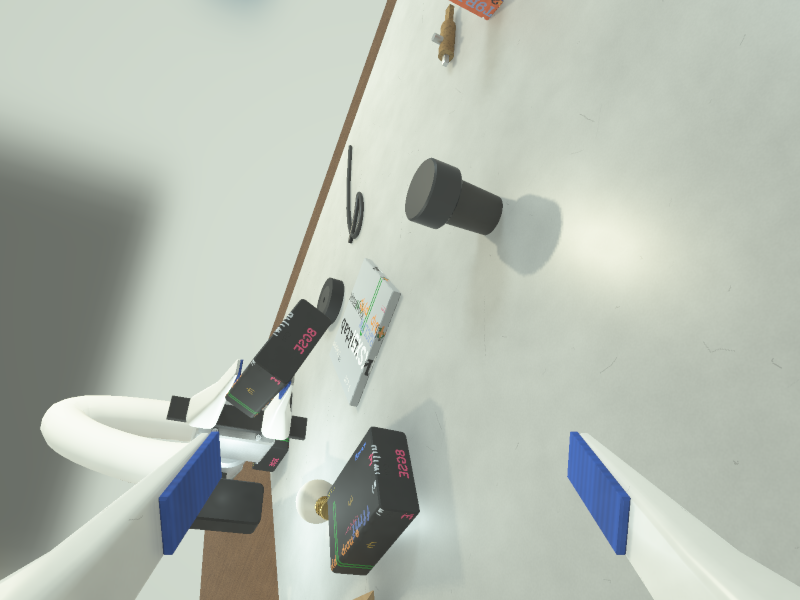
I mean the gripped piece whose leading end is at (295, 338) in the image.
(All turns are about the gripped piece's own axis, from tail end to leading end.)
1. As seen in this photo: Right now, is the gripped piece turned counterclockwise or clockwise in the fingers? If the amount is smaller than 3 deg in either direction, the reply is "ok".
Clockwise
